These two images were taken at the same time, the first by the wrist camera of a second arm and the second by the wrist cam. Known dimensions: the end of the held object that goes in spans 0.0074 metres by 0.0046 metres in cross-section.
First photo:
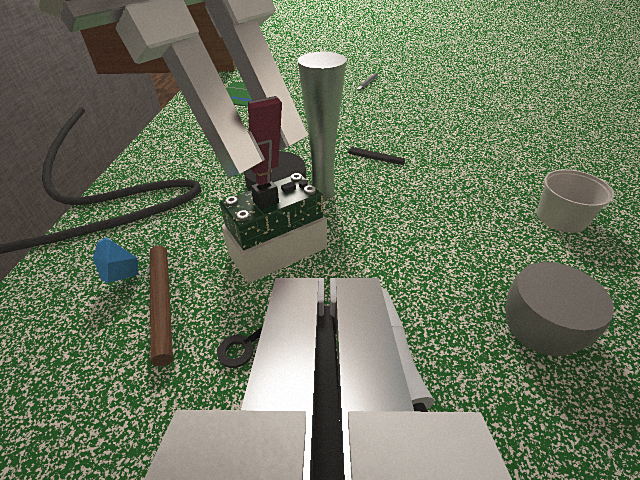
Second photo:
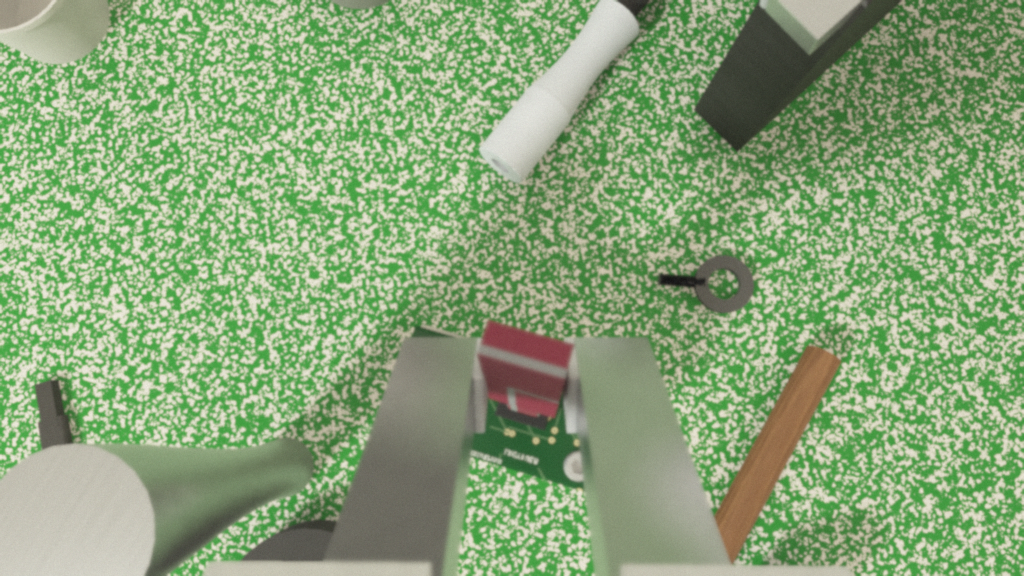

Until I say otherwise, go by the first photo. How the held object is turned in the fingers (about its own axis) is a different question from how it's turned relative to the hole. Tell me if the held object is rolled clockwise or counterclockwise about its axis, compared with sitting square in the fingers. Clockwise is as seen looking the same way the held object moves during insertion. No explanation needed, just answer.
Clockwise
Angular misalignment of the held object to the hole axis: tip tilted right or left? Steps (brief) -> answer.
Tip at (263, 181)
30 mm back along its center line: (264, 133)
If it were straight, that would be at (256, 128)
The difference has a component of 7.6 px right
At about 2.11 px/mm, that's 7.6 / 2.11 = 3.6 mm
Its tail end leans asin(3.6 / 30) = 7° that way, so its tip points left
So: Left
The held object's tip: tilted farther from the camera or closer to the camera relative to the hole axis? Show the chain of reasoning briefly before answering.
If it were straight, the held object would be seen about 56° from end-on
It's seen about 48° from end-on
Its tail end leans 56 - 48 = 8° closer to the camera, so its tip points farther from the camera
So: Farther
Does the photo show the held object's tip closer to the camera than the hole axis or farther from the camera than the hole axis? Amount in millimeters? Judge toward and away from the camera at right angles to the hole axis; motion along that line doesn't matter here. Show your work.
Tip at (263, 181), hole at (263, 185)
Gap along the axis ≈ 3.0 mm
Pushed straight in, it lands at (263, 186)
Its miss has a component of 0.1 px closer to the camera
Scale that way ≈ 1.06 px/mm
Offset = 0.1 / 1.06 = 0.1 mm
So: Closer, 0.1 mm
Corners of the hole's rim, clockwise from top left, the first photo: (255, 186), (268, 181), (272, 185), (259, 190)
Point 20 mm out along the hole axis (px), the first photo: (259, 152)
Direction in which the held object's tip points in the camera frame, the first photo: [-0.13, 0.62, 0.77]
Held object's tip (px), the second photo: (525, 403)
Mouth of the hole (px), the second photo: (525, 403)
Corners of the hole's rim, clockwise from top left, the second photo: (512, 387), (544, 397), (538, 418), (505, 408)
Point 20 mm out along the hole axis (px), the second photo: (525, 405)
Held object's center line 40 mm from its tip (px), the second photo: (525, 359)
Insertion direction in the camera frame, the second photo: [0.02, 0.15, 0.99]
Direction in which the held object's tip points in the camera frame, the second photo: [0.02, 0.34, 0.94]
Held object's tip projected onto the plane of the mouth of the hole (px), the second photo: (525, 403)
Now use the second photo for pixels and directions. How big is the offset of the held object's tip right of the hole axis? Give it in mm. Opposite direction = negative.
0.1
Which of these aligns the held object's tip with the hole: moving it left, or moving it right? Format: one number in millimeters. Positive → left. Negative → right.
0.1
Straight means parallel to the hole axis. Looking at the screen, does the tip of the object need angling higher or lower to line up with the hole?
Higher
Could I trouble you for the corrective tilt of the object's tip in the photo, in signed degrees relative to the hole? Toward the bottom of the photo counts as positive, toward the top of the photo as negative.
-11°
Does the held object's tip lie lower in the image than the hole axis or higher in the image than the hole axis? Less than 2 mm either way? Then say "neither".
neither
